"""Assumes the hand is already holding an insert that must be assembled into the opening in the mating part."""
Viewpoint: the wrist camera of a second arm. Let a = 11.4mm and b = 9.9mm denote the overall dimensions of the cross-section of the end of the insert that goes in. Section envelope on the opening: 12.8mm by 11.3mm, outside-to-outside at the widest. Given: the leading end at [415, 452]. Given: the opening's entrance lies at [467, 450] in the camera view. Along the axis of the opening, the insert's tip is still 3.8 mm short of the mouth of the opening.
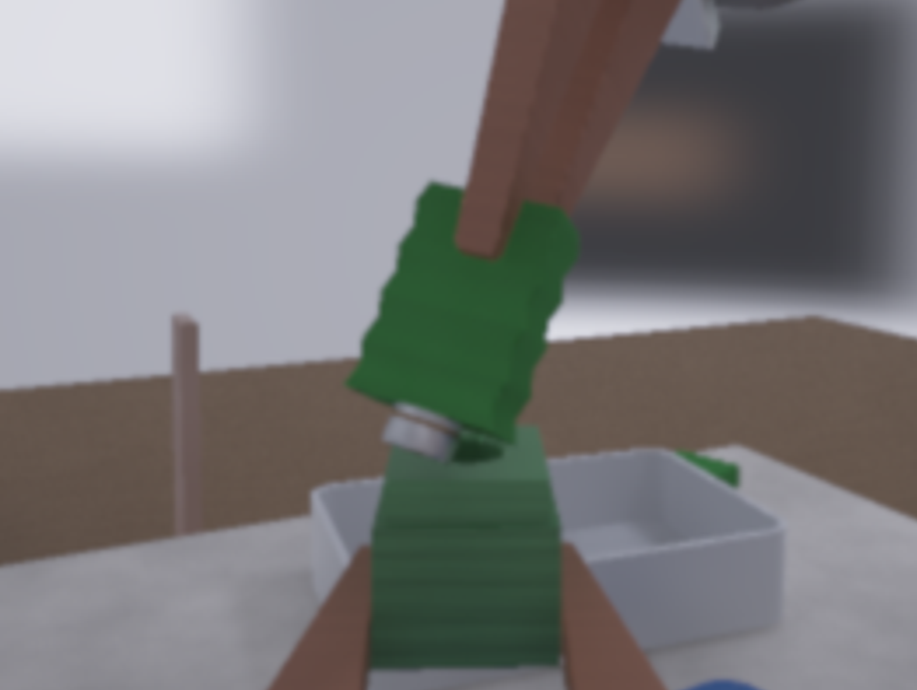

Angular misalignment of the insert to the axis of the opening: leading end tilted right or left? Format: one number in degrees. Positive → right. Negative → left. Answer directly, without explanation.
-20
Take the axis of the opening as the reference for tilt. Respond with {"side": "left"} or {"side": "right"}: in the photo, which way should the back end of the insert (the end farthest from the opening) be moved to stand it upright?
{"side": "left"}
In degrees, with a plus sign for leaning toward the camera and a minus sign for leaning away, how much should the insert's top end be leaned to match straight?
+21°
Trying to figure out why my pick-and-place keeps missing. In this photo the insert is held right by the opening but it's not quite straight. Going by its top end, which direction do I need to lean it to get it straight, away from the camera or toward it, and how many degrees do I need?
Toward the camera, 21°
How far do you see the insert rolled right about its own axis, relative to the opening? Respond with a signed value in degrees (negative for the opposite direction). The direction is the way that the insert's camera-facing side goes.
-25
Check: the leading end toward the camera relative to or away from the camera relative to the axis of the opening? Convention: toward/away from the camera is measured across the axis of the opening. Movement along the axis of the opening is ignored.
Toward
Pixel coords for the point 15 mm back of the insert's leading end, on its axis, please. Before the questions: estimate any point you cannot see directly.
[453, 348]
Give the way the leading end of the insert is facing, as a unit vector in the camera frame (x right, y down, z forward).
[-0.32, 0.91, -0.27]
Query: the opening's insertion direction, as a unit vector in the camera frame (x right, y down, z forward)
[-0.01, 1.00, 0.09]
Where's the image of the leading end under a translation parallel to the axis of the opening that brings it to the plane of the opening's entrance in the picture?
[415, 479]
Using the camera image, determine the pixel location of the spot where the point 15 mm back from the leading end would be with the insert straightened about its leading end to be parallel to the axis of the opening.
[415, 343]
